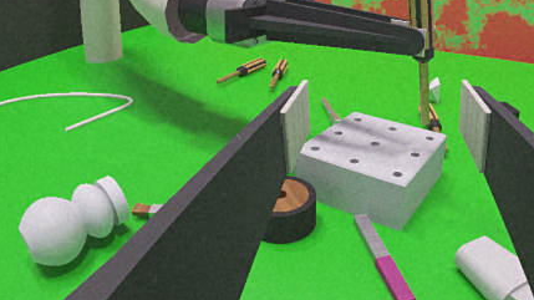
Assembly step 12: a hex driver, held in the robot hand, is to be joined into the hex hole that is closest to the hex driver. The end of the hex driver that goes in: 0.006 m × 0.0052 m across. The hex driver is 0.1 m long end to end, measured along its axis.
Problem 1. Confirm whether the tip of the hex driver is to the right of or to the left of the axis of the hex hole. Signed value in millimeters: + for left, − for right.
-4.3
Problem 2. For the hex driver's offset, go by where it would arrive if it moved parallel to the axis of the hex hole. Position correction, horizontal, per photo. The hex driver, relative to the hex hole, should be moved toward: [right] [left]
Left
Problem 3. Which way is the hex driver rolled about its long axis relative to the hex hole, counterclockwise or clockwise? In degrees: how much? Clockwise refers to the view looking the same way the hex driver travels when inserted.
Can't tell exactly from this view: somewhere between 56 degrees clockwise and 7 degrees counterclockwise. A closer look or another angle would help.
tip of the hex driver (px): (425, 123)
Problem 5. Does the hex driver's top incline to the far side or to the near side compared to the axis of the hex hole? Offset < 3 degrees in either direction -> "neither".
near side
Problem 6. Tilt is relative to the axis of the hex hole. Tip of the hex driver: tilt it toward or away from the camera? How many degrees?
Toward, 6°
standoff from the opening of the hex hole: 21.4 mm
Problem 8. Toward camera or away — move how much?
4.5 mm toward the camera.
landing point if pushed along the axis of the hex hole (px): (422, 152)
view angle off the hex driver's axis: 61 degrees
